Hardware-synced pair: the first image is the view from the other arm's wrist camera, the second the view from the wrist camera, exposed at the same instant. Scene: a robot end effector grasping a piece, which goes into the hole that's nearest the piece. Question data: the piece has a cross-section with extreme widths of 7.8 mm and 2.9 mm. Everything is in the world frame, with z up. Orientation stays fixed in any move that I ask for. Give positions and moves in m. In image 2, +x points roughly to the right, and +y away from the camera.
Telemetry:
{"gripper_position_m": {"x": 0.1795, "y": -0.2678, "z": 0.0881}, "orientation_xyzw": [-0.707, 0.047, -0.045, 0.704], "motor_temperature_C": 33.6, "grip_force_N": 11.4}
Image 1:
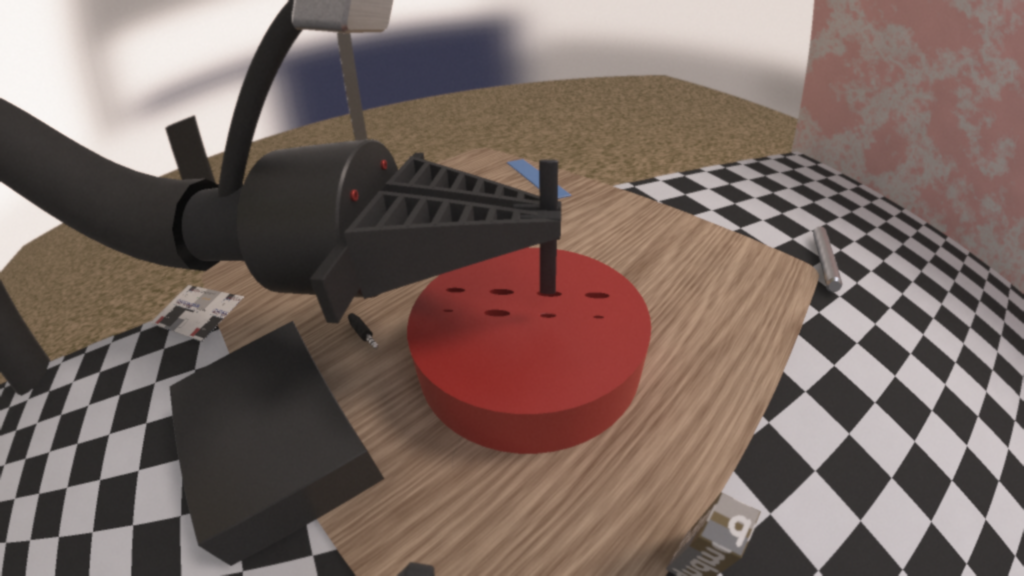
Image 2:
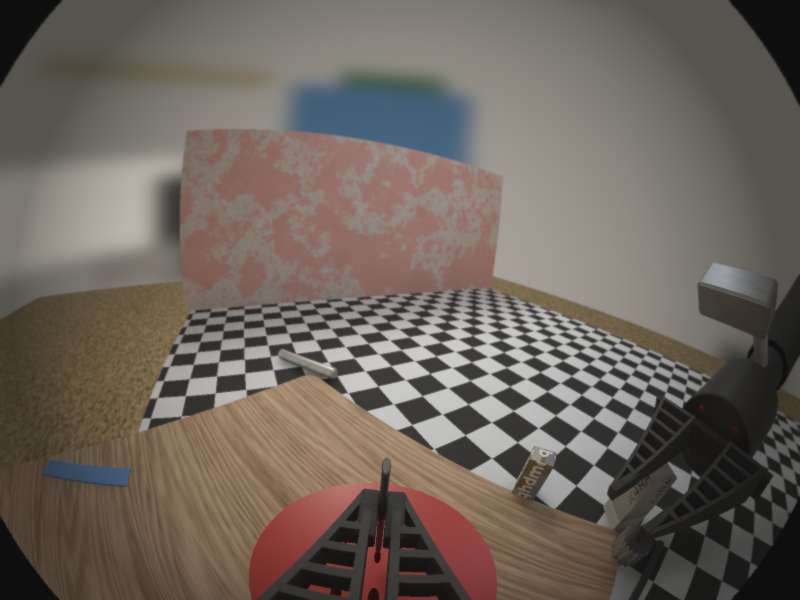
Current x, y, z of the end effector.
{"x": 0.1795, "y": -0.2678, "z": 0.0881}

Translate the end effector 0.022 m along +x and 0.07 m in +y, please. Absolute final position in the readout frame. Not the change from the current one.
{"x": 0.2015, "y": -0.1978, "z": 0.0881}

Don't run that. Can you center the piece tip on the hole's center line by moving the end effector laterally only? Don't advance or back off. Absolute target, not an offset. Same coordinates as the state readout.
{"x": 0.1795, "y": -0.2677, "z": 0.0881}
